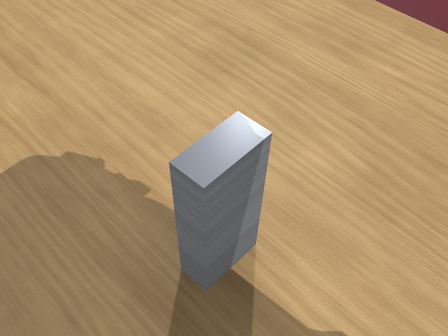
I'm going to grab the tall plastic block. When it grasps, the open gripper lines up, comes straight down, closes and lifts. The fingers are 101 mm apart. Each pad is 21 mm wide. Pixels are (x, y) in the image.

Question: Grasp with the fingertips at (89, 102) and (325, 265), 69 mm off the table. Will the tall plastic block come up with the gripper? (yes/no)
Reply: yes
